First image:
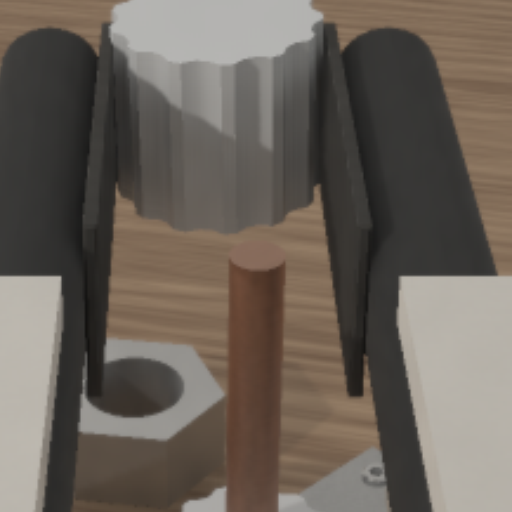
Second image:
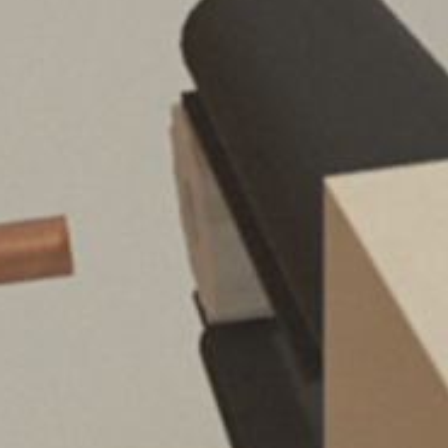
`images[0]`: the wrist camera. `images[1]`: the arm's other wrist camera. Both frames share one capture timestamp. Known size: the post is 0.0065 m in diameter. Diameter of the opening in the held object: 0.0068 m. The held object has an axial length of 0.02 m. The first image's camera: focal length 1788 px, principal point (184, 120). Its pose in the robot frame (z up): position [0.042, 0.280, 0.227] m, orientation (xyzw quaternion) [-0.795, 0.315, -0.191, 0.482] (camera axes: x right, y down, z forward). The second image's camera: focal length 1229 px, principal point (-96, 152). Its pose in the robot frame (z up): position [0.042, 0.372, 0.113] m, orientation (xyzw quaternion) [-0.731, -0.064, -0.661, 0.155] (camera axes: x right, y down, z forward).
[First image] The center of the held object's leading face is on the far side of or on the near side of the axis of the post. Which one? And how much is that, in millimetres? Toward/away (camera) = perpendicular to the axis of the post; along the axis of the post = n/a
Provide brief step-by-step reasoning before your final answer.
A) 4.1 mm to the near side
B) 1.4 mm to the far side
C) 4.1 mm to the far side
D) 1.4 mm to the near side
The first image: leading end at (218, 180), post at (257, 255)
The second image: leading end at (191, 212), post at (69, 244)
Let g be the gap along the axis, d the offset away from the first image's camera, and s the offset to the right in the first image
s ≈ -4.5 mm
In the first image it looks 8.1 mm out along the axis: 0.85 g + 0.53 d + 0.01 s = 8.1
In the second image it looks 12.4 mm out along the axis: 1.0 g - 0.04 d - 0.02 s = 12.4
Solving: g = 12.1 mm, d = -4.1 mm
Answer: A
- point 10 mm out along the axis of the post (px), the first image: (259, 179)
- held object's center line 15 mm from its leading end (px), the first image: (216, 57)
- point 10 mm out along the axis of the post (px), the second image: (165, 231)
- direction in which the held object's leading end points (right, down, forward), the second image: [-0.98, 0.16, 0.10]
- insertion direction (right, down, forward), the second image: [-0.99, 0.14, 0.08]
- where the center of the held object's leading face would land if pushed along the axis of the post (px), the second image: (69, 228)
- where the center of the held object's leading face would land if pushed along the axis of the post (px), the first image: (217, 274)
